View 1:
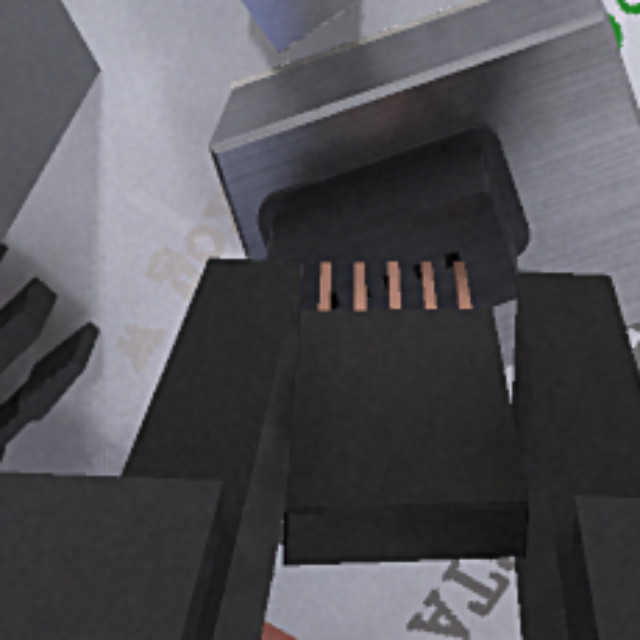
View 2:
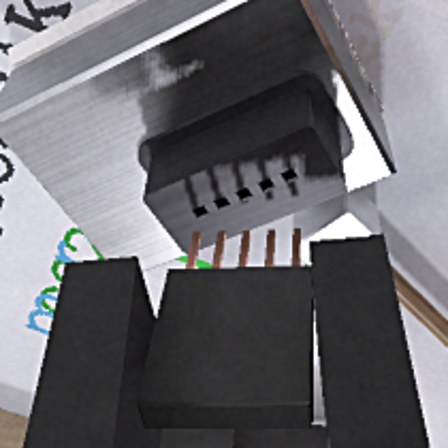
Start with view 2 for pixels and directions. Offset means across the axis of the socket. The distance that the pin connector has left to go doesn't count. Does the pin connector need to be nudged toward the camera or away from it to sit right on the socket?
Toward it
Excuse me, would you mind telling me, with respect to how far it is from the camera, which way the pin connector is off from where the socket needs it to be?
Too far from the camera
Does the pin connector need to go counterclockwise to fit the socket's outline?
Yes
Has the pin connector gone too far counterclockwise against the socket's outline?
No
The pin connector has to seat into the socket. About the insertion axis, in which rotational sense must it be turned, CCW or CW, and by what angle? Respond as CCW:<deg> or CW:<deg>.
CCW:21
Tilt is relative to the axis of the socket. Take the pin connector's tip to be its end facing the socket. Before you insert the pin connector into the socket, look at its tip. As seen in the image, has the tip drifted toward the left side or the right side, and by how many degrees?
The right side, 4 degrees
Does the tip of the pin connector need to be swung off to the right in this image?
No.
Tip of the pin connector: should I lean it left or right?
Left.
